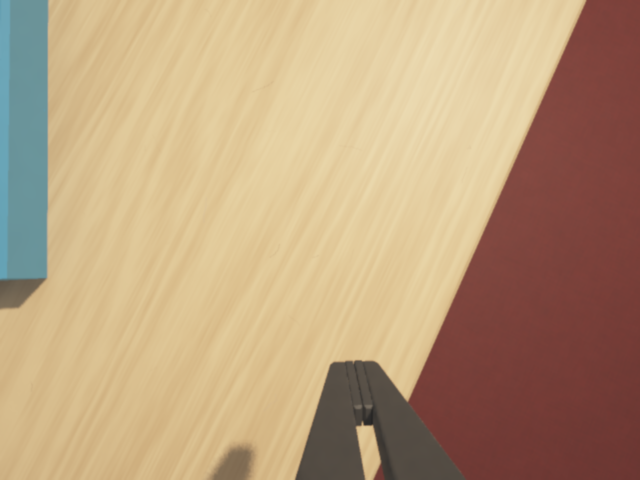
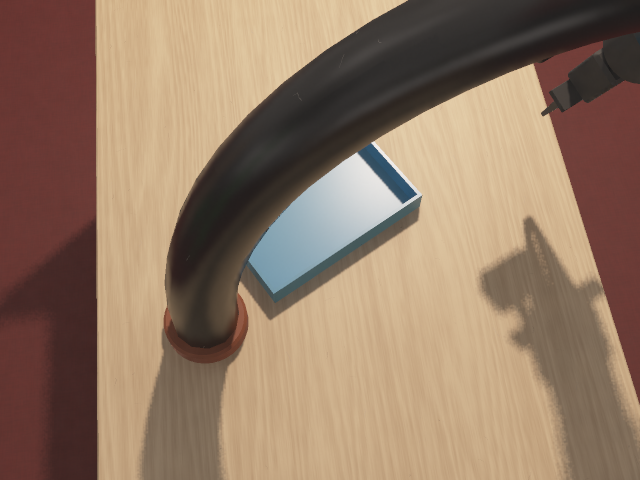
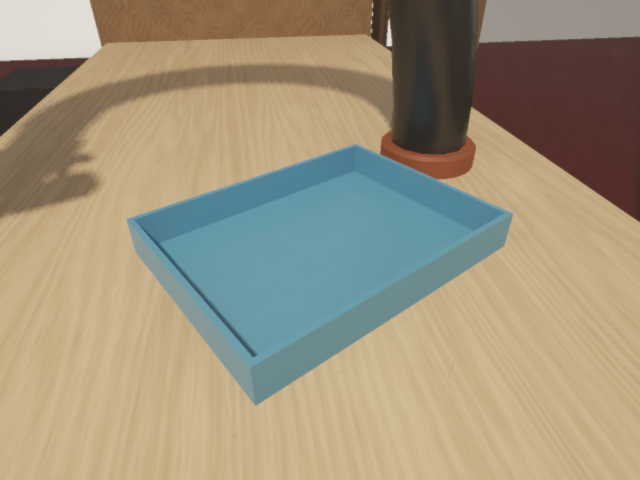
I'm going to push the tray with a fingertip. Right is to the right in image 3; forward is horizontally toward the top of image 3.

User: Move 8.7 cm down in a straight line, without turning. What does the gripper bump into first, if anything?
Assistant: Nothing
